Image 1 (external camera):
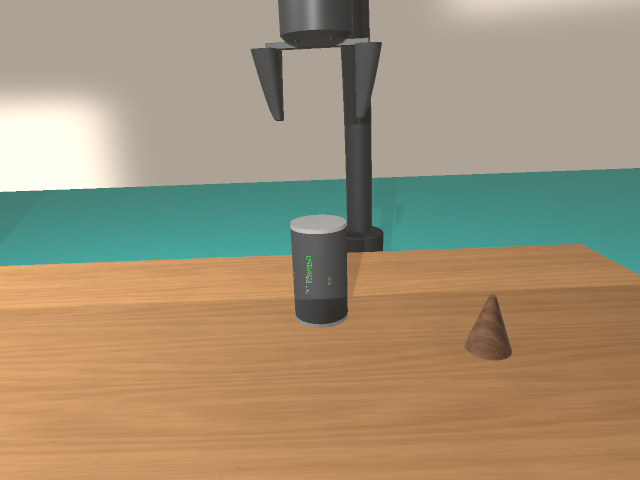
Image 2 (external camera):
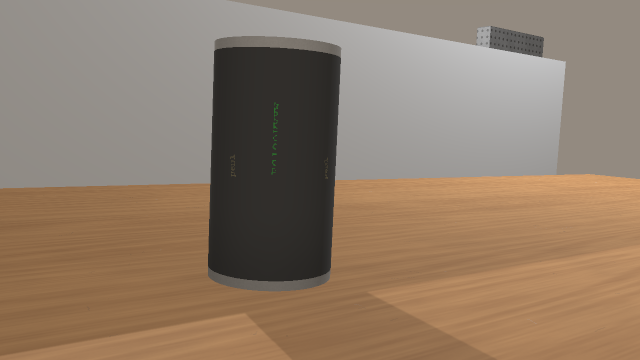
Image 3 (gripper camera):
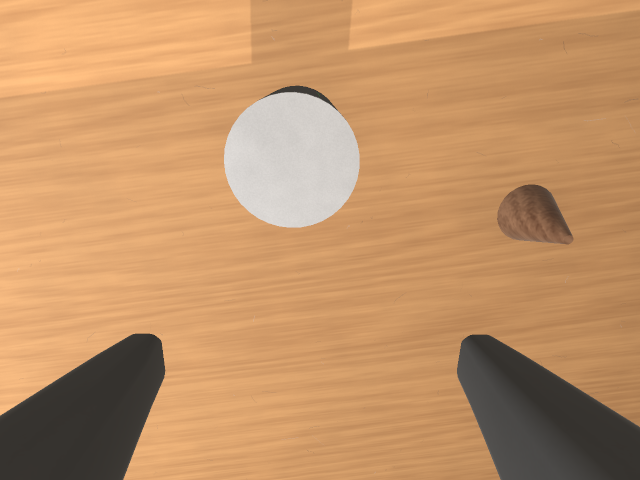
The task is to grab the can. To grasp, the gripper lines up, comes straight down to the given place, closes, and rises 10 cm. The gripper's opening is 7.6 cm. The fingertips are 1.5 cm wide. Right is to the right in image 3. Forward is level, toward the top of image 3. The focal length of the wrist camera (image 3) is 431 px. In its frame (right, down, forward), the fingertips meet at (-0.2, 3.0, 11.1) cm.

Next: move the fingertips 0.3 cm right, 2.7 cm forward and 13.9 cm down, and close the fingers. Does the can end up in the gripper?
No
